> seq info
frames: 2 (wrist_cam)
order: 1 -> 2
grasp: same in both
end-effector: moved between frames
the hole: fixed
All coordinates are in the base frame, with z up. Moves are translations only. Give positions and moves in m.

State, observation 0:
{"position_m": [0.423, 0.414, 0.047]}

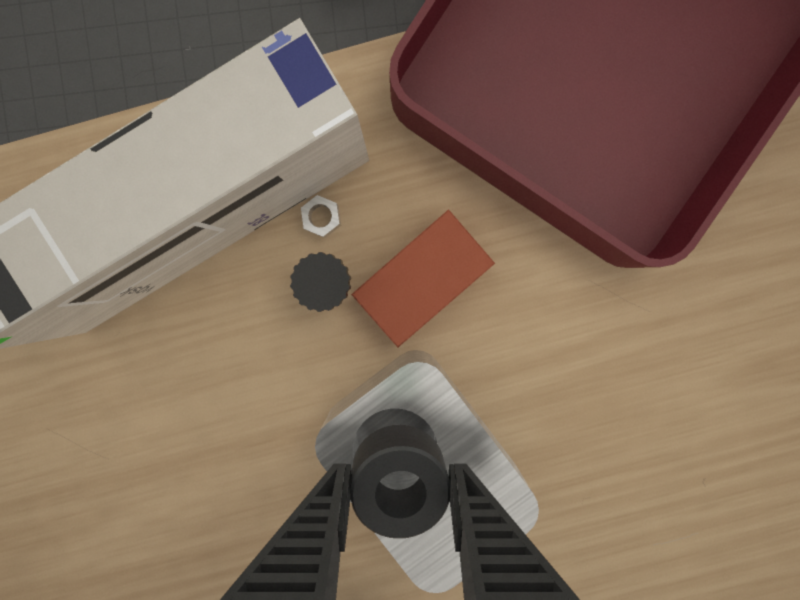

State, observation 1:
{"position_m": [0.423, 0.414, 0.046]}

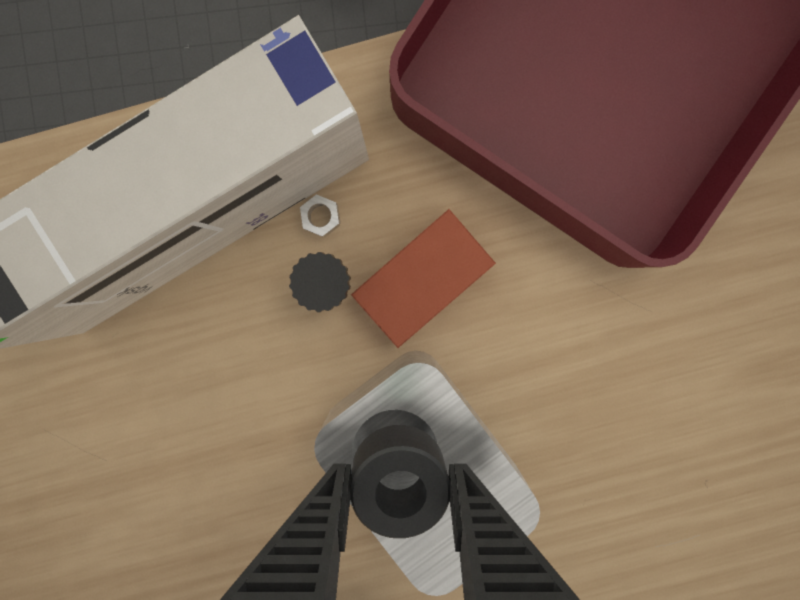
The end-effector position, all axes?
[0.423, 0.414, 0.046]
